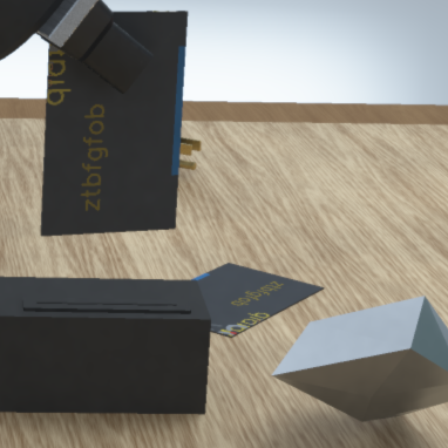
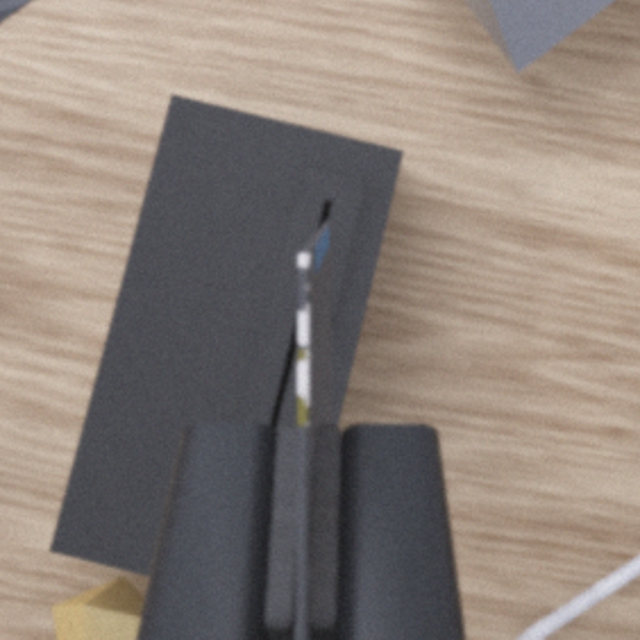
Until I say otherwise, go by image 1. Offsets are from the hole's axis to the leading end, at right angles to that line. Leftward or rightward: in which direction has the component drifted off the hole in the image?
Leftward
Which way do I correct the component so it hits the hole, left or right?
right
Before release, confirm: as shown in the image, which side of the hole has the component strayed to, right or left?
Left
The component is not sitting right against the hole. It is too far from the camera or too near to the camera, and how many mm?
Too near to the camera, by 8 mm.
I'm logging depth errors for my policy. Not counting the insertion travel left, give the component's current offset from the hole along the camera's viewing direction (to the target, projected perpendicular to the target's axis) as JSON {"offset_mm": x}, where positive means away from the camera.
{"offset_mm": -8}
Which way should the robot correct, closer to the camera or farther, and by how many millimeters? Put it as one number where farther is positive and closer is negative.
+8 mm
